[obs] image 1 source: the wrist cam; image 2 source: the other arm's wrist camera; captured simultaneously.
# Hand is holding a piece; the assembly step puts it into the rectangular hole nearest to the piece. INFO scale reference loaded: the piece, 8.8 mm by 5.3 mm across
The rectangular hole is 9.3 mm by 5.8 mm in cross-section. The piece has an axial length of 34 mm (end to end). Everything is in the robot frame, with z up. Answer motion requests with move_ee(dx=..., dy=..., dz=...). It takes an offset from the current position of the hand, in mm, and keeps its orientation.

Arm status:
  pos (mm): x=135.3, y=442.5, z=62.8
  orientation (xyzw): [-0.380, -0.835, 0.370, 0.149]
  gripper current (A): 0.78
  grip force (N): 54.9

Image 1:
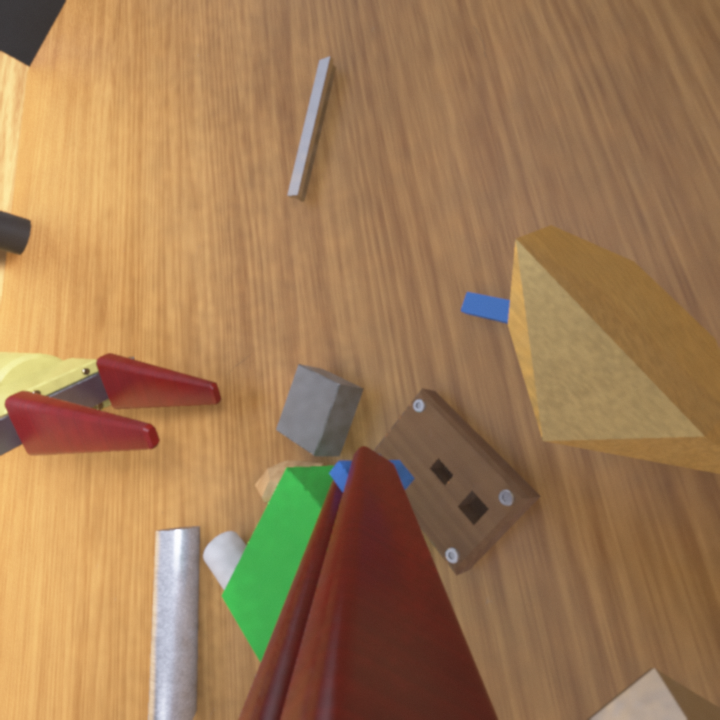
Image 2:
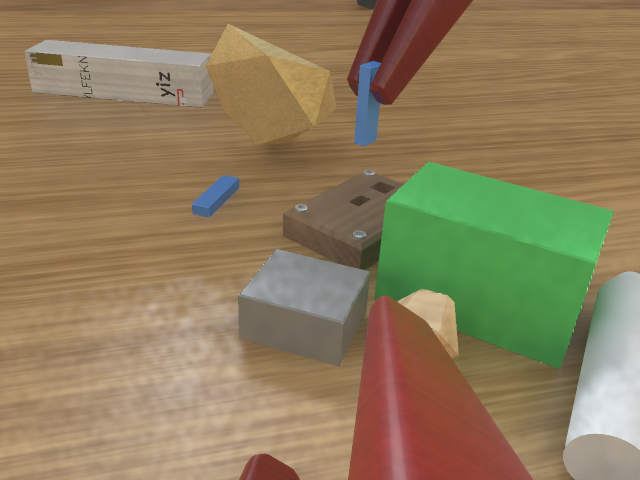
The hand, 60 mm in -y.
move_ee(dx=0.0, dy=-60.0, dz=0.0)
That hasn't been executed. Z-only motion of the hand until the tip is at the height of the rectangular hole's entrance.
move_ee(dx=0.0, dy=0.0, dz=-28.1)
